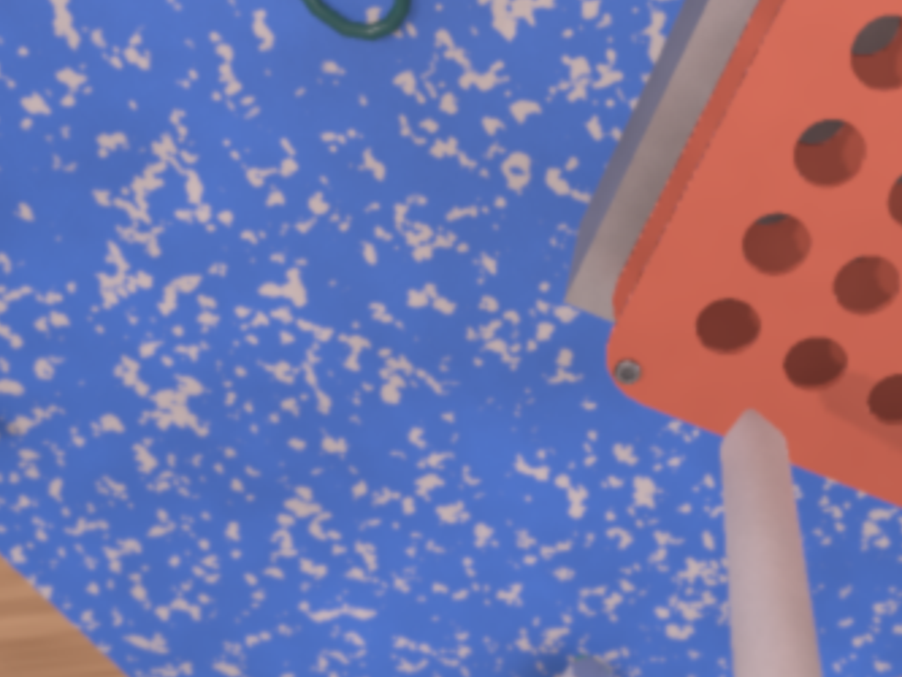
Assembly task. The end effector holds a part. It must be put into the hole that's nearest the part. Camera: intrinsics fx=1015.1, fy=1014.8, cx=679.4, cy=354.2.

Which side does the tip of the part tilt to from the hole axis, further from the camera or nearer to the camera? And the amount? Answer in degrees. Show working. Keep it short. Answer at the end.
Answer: If it were straight, the part would be seen about 35° from end-on
It's seen about 35° from end-on
Its rear end leans 35 - 35 = 0°
Final answer: 0 deg

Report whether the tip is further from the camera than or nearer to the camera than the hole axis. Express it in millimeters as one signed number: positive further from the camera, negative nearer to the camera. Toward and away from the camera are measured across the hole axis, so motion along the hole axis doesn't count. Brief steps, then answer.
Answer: Tip at [750, 415], hole at [728, 327]
Gap along the axis ≈ 24.2 mm
Pushed straight in, it lands at [741, 334]
Its miss has a component of 8.7 px further from the camera
Scale that way ≈ 5.08 px/mm
Offset = 8.7 / 5.08 = 1.7 mm
Final answer: 1.7

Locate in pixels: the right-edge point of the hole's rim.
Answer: [761, 324]

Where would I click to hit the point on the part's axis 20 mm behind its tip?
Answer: [759, 500]

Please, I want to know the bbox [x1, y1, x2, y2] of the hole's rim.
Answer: [695, 298, 760, 355]

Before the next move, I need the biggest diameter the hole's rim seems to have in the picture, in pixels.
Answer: 66

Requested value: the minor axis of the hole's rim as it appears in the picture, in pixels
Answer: 57

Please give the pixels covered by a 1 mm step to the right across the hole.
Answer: 5.9

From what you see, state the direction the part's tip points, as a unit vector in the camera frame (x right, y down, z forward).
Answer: [0.00, -0.51, 0.86]

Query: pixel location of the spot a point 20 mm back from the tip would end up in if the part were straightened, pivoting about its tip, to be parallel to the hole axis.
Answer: [759, 500]
